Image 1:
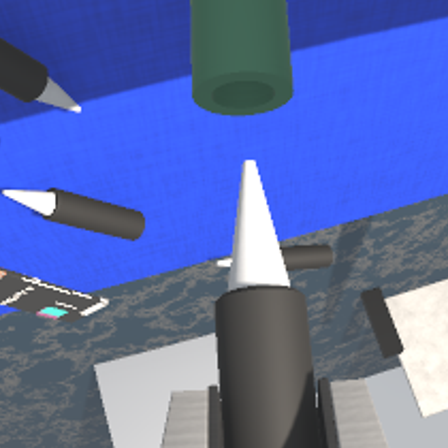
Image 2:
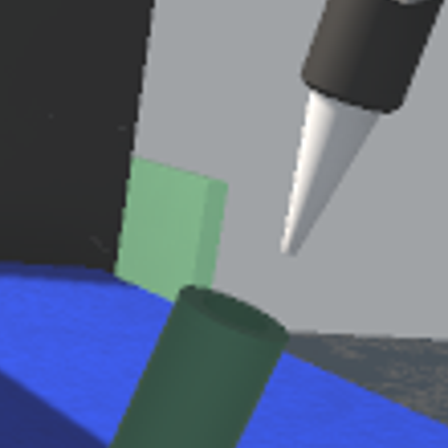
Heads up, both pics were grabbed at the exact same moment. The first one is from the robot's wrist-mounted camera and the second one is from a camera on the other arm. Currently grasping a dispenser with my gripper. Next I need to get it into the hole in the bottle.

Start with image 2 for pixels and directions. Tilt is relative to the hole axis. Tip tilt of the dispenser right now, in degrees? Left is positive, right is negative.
-5°
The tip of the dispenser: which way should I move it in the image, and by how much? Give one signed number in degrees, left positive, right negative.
5°
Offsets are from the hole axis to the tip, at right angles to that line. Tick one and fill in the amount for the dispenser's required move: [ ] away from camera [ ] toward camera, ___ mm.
Toward camera, 3.0 mm
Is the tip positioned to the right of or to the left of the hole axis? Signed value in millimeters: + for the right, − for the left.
3.5
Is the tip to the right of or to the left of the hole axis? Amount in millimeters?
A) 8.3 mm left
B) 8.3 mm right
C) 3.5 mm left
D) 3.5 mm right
D
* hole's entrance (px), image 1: x=243, y=95
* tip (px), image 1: x=248, y=162
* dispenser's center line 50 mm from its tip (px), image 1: x=271, y=440
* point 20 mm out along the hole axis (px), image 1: x=249, y=199
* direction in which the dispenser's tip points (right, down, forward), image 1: [-0.09, -0.90, 0.42]
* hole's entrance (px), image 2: x=235, y=313
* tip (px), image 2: x=288, y=252
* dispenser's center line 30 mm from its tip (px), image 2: x=359, y=66
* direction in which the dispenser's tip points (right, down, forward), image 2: [-0.27, 0.88, 0.39]
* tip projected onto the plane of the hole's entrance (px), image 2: x=257, y=318
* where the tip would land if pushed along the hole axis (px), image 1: x=245, y=105
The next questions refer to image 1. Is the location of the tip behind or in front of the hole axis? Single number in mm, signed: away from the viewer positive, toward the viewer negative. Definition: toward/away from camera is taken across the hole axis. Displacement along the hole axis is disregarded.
4.6
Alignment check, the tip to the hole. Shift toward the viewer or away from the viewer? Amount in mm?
toward, 4.6 mm
